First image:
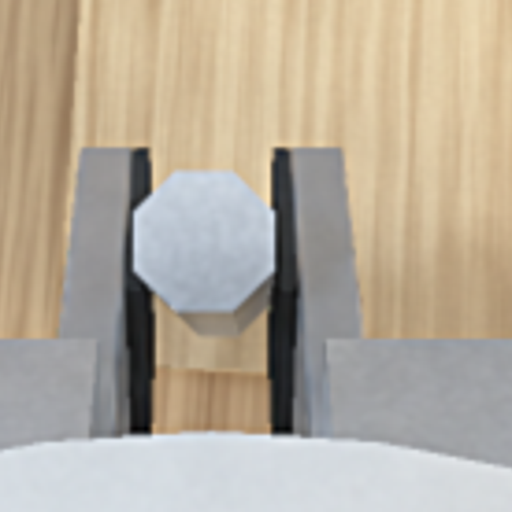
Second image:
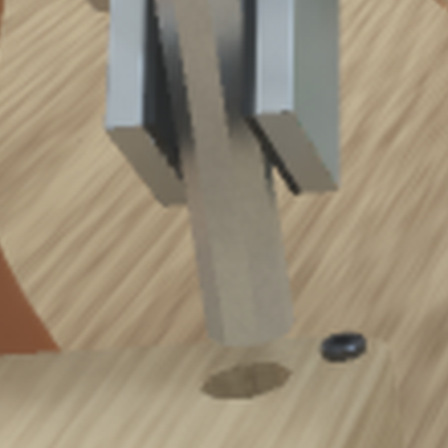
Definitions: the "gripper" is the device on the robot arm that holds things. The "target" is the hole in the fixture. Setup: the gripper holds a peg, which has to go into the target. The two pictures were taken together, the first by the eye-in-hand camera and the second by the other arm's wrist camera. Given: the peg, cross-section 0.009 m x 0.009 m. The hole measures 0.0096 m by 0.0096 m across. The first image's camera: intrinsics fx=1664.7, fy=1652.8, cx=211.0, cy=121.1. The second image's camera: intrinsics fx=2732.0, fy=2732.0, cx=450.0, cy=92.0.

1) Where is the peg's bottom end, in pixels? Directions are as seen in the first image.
(218, 287)

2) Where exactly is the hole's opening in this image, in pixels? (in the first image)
(223, 246)

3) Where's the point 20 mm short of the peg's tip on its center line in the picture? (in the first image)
(213, 271)

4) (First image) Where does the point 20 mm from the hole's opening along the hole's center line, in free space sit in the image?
(225, 226)

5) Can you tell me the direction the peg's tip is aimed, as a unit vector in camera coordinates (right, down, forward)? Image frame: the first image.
[0.02, 0.16, 0.99]

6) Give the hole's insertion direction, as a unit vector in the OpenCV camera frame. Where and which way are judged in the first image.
[0.00, 0.16, 0.99]

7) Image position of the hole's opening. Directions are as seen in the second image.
(246, 380)

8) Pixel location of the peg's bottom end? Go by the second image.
(251, 329)

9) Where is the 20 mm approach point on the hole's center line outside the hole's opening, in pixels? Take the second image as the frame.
(215, 209)

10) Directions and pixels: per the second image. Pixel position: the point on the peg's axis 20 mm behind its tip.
(225, 158)

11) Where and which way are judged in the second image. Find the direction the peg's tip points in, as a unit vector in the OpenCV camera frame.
[0.12, 0.95, 0.29]

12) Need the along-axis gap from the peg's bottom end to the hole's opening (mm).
4.3 mm

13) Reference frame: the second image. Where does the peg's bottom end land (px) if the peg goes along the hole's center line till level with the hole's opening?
(257, 365)

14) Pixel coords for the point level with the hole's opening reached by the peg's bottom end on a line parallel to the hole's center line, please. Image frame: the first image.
(218, 290)

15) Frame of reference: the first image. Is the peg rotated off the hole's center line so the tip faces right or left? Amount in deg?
right, 1.4°

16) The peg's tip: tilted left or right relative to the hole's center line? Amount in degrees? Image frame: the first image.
right, 1.4°

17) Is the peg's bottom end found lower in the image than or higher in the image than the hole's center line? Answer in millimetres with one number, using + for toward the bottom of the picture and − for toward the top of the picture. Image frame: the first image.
4.2

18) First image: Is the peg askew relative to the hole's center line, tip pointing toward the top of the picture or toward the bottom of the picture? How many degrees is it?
0.0°

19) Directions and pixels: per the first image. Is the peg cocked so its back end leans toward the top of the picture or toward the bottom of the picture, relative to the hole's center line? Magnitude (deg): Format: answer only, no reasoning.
0.0°

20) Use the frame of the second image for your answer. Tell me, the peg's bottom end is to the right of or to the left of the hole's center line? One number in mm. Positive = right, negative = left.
1.6

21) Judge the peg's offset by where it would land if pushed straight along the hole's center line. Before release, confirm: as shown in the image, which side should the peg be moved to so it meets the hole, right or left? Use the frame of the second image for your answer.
Left
